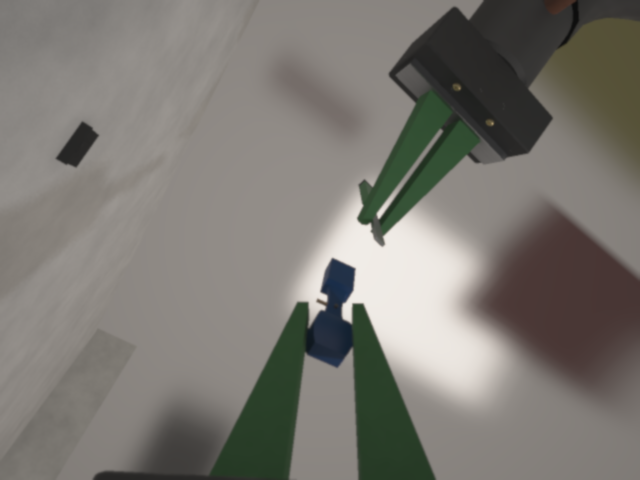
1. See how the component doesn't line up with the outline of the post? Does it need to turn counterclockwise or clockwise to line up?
clockwise
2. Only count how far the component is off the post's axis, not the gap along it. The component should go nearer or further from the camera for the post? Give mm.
Nearer, 14.9 mm.
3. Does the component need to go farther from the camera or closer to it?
Closer to the camera, by 14.9 mm.
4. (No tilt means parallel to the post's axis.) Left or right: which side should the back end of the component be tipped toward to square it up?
Right
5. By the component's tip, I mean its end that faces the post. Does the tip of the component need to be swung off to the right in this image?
No.
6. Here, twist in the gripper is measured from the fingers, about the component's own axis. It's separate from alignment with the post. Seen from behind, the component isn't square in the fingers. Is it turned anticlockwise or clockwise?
clockwise
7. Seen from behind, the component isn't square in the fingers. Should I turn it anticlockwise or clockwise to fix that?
anticlockwise
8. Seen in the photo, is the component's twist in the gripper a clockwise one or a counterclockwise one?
It's a clockwise twist.
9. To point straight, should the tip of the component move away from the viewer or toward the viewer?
away
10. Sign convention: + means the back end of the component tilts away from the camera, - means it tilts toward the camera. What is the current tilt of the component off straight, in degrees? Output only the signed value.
+4
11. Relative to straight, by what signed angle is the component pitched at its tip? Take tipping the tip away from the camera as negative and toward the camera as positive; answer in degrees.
+4°
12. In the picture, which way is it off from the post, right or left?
left
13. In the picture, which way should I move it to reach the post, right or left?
right
